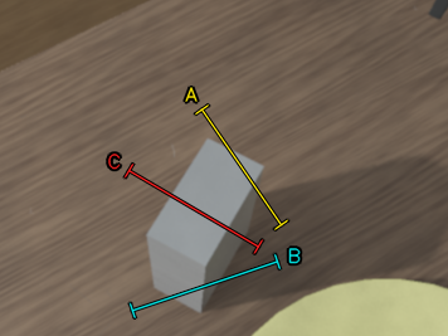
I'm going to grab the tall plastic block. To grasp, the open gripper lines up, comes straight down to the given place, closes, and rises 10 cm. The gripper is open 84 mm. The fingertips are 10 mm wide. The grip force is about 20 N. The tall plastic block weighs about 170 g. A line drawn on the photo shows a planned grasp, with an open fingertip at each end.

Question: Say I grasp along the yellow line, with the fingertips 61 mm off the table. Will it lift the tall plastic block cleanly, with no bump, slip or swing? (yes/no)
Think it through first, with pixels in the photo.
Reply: Open fingertips: [201, 109] and [281, 224]
Way in: clear.
The fingers overlap it by 29 mm from their tips.
They meet a corner or a slope.
That's too steep for friction to hold.
Answer: no
